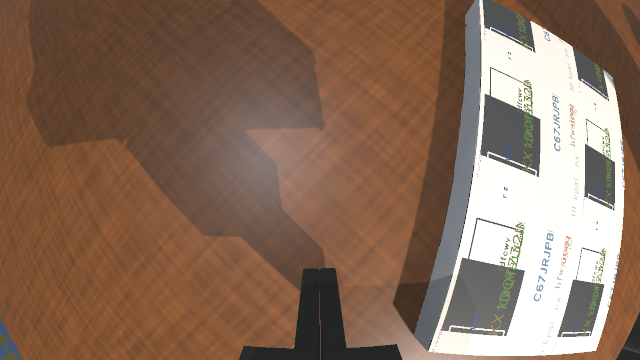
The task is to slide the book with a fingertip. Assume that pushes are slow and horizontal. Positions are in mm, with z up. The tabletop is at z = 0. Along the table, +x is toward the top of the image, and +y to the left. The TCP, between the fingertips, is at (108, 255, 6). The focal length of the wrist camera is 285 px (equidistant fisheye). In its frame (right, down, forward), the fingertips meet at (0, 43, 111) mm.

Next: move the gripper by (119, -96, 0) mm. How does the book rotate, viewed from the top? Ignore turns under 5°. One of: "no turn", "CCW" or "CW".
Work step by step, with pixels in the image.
The push goes from (319, 284) to (487, 49).
In the image, it goes mostly up.
The center of mass is at (557, 177). Projected to the push's height, it's at (552, 178).
The push's line passes left of the center of mass.
Pushing up, left of the center of mass, turns it clockwise.
Answer: CW

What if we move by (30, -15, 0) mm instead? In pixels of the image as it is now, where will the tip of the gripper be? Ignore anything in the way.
(355, 211)

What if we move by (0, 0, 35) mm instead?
(319, 308)
